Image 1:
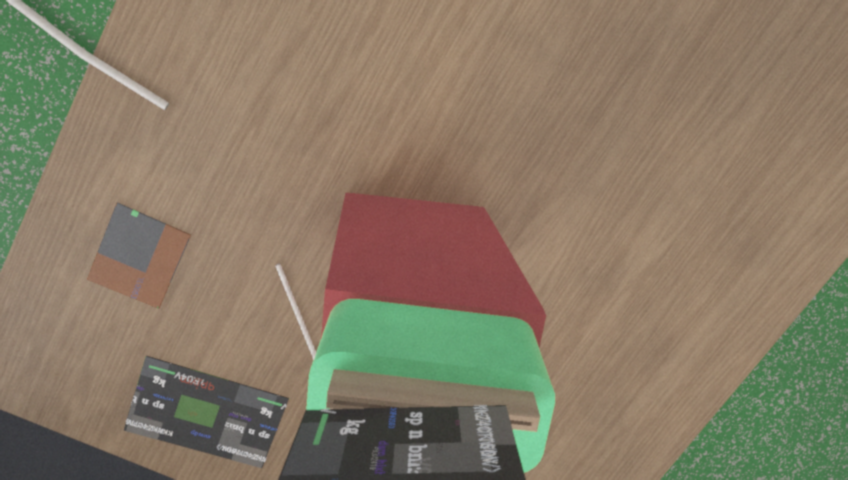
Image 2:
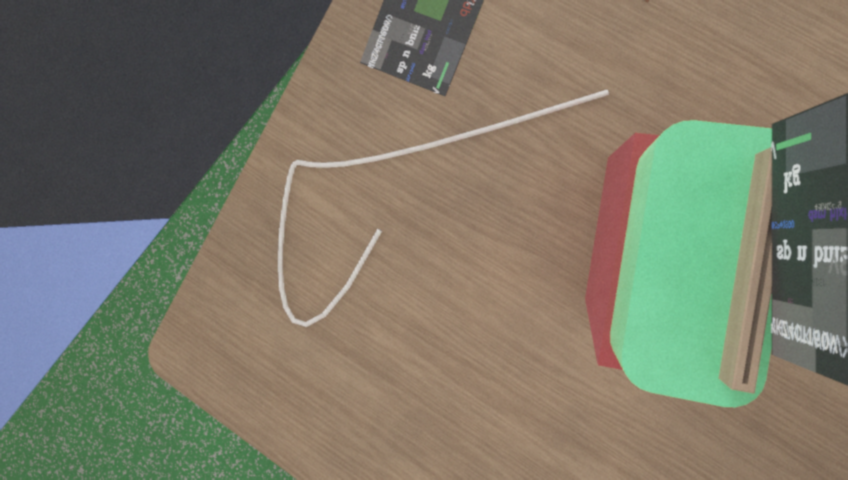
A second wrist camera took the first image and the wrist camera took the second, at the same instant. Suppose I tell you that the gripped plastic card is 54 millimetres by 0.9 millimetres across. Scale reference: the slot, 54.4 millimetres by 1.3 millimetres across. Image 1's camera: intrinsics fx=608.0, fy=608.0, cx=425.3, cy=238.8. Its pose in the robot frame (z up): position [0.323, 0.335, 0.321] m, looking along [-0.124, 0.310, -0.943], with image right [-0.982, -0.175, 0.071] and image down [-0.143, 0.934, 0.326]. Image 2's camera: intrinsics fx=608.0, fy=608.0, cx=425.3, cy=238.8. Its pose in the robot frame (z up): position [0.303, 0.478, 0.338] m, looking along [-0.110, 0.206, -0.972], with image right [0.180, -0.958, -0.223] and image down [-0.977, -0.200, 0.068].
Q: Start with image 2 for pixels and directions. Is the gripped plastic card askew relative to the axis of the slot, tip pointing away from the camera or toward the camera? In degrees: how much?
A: Toward, 6°
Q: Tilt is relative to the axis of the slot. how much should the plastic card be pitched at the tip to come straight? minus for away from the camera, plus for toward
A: -6°
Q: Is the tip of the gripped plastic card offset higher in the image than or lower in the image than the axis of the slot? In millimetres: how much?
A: Higher, 7.5 mm
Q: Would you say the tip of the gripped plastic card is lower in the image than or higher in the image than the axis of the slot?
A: Higher
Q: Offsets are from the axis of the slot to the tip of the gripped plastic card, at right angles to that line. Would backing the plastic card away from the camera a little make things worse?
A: Yes
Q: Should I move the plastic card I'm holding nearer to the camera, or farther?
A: I should move it nearer.
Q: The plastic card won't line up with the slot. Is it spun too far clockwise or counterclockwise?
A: It's spun 9° too far counterclockwise.
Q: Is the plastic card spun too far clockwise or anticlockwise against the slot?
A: anticlockwise
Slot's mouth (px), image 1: x=433, y=413
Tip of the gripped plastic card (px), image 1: x=405, y=408
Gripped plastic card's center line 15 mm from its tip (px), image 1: x=403, y=438
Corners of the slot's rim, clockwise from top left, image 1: x=337, y=400, x=528, y=421, x=527, y=425, x=336, y=404
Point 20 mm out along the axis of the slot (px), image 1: x=433, y=462
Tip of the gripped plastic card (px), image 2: x=773, y=239
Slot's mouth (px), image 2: x=763, y=270
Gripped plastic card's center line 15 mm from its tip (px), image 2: x=806, y=239
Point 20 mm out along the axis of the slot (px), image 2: x=796, y=274
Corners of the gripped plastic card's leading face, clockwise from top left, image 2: x=770, y=129, x=775, y=129, x=775, y=348, x=770, y=348
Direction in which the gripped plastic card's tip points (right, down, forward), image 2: [0.10, 0.00, 0.99]
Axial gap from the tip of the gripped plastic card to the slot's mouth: 0.4 mm
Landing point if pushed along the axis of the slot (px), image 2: x=772, y=239
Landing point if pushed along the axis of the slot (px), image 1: x=405, y=407
